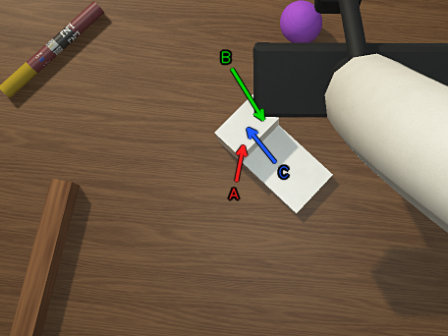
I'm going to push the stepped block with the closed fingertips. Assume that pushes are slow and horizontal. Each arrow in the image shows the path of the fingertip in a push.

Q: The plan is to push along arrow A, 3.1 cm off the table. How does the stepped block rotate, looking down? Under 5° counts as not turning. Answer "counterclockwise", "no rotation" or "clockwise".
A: clockwise
